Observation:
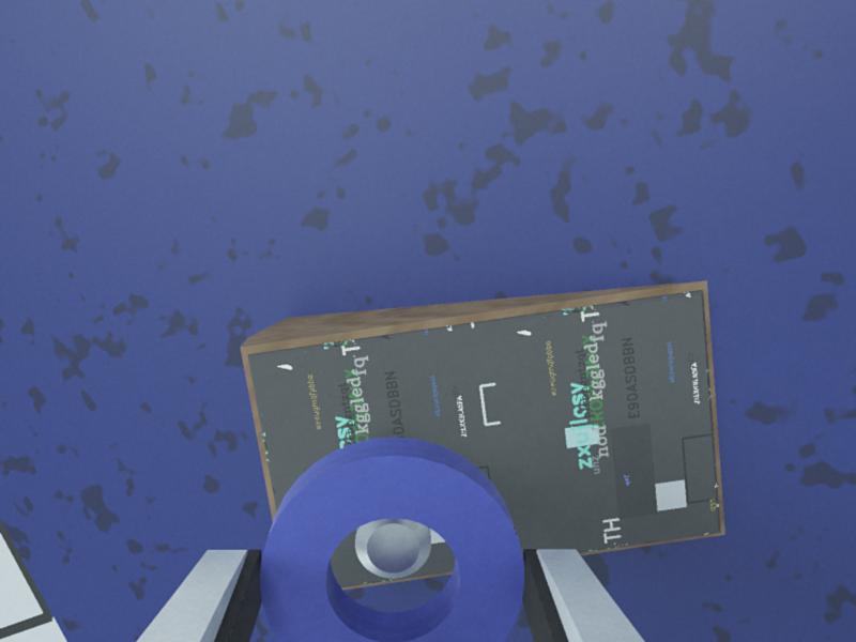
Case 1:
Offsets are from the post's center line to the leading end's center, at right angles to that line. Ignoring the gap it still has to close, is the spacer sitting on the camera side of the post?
Yes
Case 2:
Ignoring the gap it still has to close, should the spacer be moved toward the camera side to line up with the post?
No
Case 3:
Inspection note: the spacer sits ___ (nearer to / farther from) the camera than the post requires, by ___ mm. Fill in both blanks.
Nearer to, 2 mm
